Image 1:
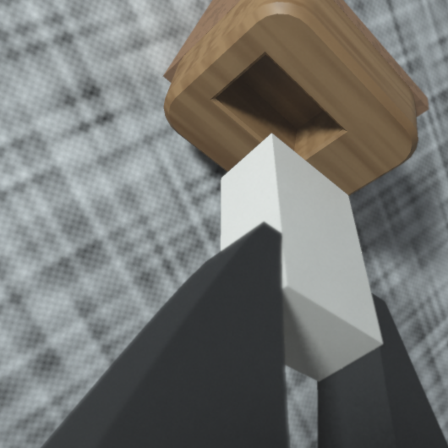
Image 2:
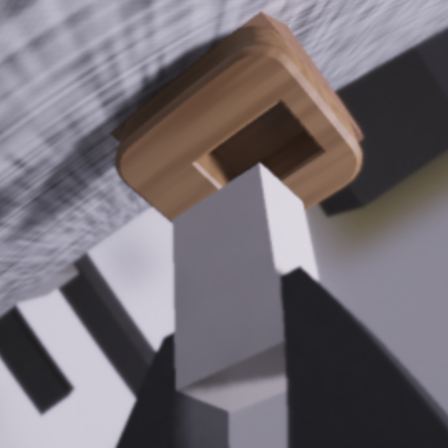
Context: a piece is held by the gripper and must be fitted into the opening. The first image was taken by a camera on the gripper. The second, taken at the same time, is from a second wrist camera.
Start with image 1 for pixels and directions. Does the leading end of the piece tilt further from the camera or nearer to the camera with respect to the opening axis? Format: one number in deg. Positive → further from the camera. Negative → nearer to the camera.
5
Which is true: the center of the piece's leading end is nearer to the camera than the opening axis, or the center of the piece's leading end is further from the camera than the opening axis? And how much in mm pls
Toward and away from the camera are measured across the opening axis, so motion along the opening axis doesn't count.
further, 4.6 mm
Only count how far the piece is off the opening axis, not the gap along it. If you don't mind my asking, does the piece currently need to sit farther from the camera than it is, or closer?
closer
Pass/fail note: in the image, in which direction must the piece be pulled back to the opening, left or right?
Left
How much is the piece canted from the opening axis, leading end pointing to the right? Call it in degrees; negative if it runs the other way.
-9
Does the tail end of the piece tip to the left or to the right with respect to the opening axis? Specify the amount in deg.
right, 9°
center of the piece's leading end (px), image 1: (286, 187)
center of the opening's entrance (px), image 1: (279, 115)
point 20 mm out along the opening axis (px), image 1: (269, 177)
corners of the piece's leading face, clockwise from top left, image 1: (221, 178), (271, 133), (348, 195), (299, 232)
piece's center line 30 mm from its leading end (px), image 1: (299, 299)
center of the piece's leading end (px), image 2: (237, 210)
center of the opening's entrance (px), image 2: (258, 156)
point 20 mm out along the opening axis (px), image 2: (264, 208)
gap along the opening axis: 16.9 mm
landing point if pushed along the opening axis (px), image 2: (235, 166)
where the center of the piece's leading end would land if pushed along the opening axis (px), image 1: (293, 135)
